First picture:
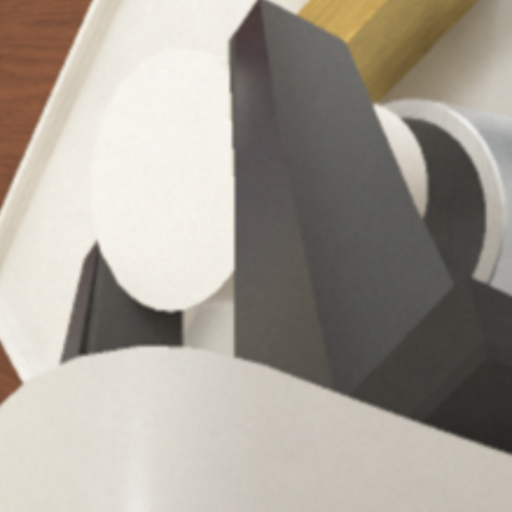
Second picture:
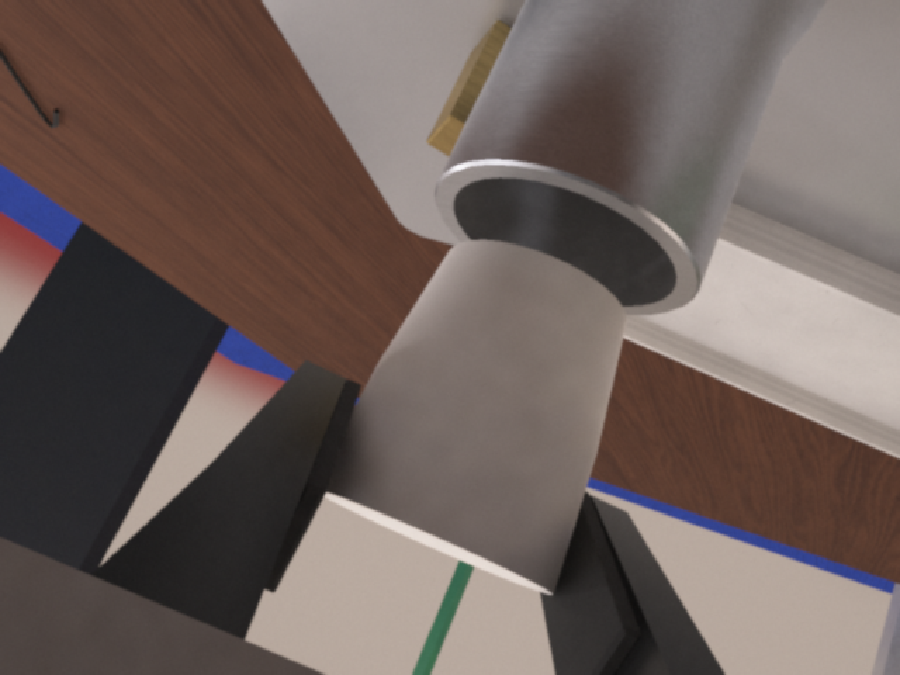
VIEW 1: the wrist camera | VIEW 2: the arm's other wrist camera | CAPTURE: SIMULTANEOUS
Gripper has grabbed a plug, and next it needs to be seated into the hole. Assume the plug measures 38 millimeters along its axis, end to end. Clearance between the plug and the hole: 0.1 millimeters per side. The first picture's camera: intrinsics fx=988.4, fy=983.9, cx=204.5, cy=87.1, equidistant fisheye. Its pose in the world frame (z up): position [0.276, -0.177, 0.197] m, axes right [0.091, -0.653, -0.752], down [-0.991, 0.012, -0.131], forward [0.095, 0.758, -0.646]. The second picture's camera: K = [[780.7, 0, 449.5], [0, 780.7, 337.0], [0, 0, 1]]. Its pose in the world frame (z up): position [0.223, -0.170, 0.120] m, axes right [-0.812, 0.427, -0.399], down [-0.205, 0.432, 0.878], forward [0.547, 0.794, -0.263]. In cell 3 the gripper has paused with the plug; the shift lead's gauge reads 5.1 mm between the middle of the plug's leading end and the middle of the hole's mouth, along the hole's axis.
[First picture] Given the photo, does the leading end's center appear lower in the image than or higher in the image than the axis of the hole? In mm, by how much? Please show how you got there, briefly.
Leading end at (355, 190), hole at (399, 220)
Gap along the axis ≈ 5.1 mm
Pushed straight in, it lands at (375, 192)
Its miss has a component of 26.3 px toward the top of the picture
Scale that way ≈ 6.28 px/mm
Offset = 26.3 / 6.28 = 4.2 mm
Answer: 4.2 mm higher

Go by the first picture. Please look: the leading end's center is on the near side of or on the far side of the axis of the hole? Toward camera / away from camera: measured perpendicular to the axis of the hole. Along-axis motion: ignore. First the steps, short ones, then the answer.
The first picture: leading end at (355, 190), hole at (399, 220)
The second picture: leading end at (534, 292), hole at (560, 248)
Let g be the gap along the axis, d the offset away from the first picture's camera, and s the offset downward in the first picture
s ≈ -4.2 mm
In the first picture it looks 7.2 mm out along the axis: 0.61 g + 0.79 d + 0.02 s = 7.2
In the second picture it looks 7.3 mm out along the axis: 0.91 g + 0.36 d - 0.21 s = 7.3
Solving: g = 4.9 mm, d = 5.4 mm
Answer: far side

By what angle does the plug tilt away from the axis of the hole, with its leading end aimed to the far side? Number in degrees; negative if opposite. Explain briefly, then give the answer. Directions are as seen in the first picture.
Leading end at (355, 190)
30 mm back along its center line: (213, 182)
If it were straight, that would be at (212, 178)
The difference has a component of 1.7 px to the near side
At about 4.89 px/mm, that's 1.7 / 4.89 = 0.3 mm
Its back end leans asin(0.3 / 30) = 1° that way, so its leading end points to the far side
Answer: 1

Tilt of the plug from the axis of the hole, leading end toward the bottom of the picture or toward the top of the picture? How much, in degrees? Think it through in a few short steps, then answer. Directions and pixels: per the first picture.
Leading end at (355, 190)
30 mm back along its center line: (213, 182)
If it were straight, that would be at (212, 178)
The difference has a component of 3.7 px toward the bottom of the picture
At about 7.36 px/mm, that's 3.7 / 7.36 = 0.5 mm
Its back end leans asin(0.5 / 30) = 1° that way, so its leading end points toward the top of the picture
Answer: 1° up
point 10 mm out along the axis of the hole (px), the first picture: (358, 218)
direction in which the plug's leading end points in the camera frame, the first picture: [0.75, 0.11, 0.66]
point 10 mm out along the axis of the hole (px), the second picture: (534, 310)
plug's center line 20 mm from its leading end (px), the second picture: (482, 416)
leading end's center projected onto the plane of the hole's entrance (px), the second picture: (547, 262)

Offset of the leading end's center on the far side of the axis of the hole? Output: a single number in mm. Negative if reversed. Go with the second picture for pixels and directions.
6.6

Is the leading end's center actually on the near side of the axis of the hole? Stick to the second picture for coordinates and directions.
no

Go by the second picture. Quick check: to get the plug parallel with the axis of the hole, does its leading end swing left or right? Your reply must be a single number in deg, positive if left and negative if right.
0

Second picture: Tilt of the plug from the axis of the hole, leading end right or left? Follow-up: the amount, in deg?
0°
